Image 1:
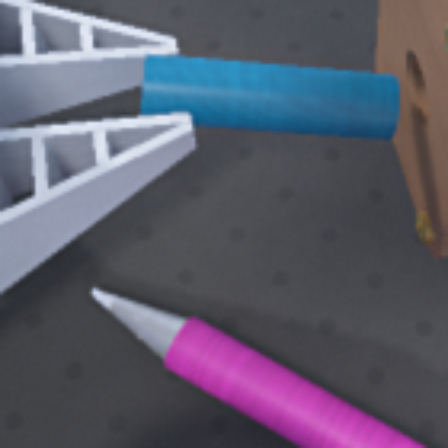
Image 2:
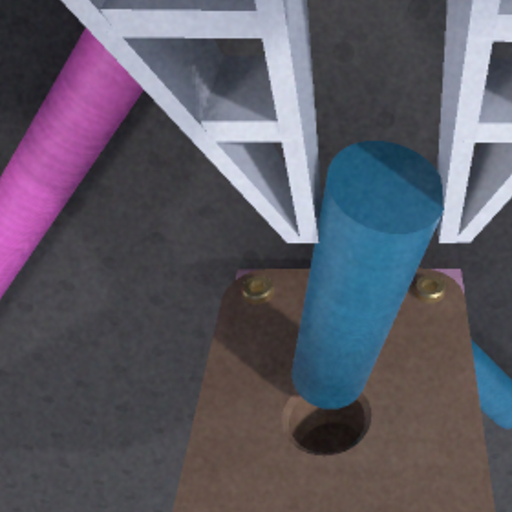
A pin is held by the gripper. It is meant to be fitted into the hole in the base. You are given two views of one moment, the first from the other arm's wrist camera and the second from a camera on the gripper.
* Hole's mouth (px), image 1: (417, 89)
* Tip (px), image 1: (391, 107)
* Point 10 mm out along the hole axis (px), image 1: (351, 103)
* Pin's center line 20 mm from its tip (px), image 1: (258, 96)
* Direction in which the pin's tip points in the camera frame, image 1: [0.98, 0.08, 0.20]
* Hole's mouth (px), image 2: (326, 415)
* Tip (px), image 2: (329, 374)
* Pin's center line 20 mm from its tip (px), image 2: (354, 293)
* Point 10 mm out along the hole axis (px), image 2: (321, 369)
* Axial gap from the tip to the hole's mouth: 3.6 mm
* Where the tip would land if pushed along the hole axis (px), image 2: (331, 390)
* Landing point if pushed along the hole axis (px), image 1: (414, 102)
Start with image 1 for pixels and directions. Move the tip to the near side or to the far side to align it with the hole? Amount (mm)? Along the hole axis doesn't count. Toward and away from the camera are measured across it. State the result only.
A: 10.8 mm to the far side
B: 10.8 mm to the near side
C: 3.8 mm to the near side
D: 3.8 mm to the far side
C
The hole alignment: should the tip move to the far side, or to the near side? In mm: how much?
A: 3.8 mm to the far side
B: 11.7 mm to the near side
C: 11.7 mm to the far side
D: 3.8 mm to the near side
D
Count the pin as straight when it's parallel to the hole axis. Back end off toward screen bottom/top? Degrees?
Toward screen top, 16°
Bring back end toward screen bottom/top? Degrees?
Toward screen bottom, 16°
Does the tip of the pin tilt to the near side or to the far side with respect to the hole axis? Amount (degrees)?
4° to the far side
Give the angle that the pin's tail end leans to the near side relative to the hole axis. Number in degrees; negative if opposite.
4
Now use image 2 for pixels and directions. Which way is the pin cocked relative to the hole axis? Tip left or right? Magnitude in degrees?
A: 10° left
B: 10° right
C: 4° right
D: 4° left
A
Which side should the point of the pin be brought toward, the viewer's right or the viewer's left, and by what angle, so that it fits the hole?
The viewer's right, 10°
